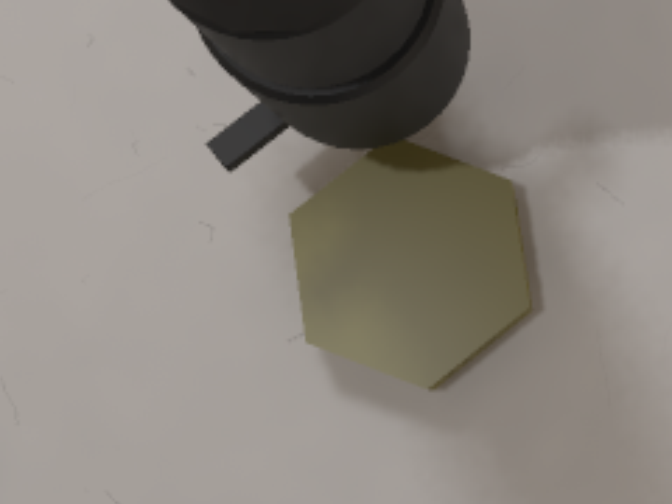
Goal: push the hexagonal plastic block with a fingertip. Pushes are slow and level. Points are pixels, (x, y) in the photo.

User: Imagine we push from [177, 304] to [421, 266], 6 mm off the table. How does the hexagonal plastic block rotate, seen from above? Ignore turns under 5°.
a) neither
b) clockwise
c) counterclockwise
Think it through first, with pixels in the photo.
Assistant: In the photo, it goes mostly right.
The center of mass is at [412, 263].
The push's line passes through the center of mass.
Pushing right, through the center of mass, slides it with almost no turn.
Answer: a
